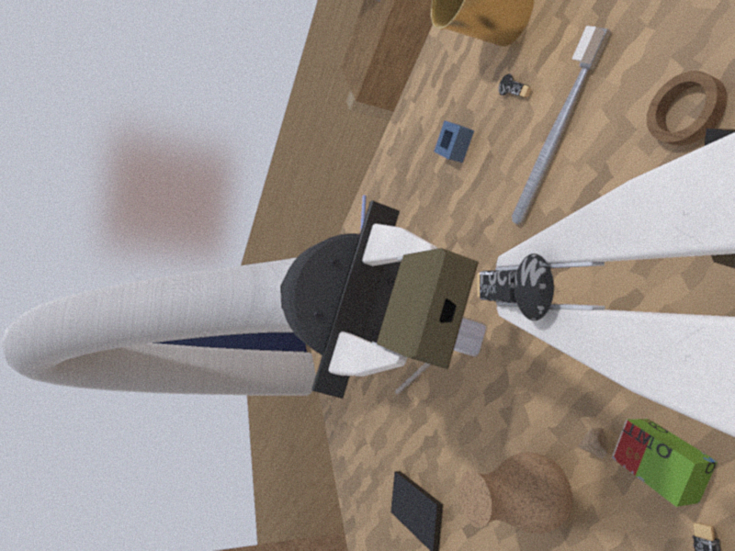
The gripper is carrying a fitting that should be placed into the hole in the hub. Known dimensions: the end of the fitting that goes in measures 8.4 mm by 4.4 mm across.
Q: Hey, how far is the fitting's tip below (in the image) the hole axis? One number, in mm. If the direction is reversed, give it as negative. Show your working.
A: Tip at (483, 285), hole at (448, 311)
Gap along the axis ≈ 15.0 mm
Pushed straight in, it lands at (462, 285)
Its miss has a component of 27.7 px up in the image
Scale that way ≈ 2.72 px/mm
Offset = 27.7 / 2.72 = 10.2 mm
Answer: -10.2
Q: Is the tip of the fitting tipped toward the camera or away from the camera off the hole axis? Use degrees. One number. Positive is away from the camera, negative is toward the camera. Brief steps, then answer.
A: If it were straight, the fitting would be seen about 29° from end-on
It's seen about 24° from end-on
Its rear end leans 29 - 24 = 5° toward the camera, so its tip points away from the camera
Answer: 5
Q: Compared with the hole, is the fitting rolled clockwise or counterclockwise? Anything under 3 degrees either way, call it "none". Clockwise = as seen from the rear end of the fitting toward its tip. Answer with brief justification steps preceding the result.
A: Across its tip, its midline runs from (483, 297) to (483, 272)
Matched to the hole, that would run from (479, 296) to (486, 273)
So it's rolled about 18° counterclockwise
Answer: counterclockwise
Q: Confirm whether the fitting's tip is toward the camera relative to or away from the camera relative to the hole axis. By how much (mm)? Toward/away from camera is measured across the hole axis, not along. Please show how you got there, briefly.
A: Tip at (483, 285), hole at (448, 311)
Gap along the axis ≈ 15.0 mm
Pushed straight in, it lands at (462, 285)
Its miss has a component of 12.9 px away from the camera
Scale that way ≈ 2.48 px/mm
Offset = 12.9 / 2.48 = 5.2 mm
Answer: away, 5.2 mm
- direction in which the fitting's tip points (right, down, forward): [-0.18, 0.00, 0.98]
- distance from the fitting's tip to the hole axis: 11.4 mm
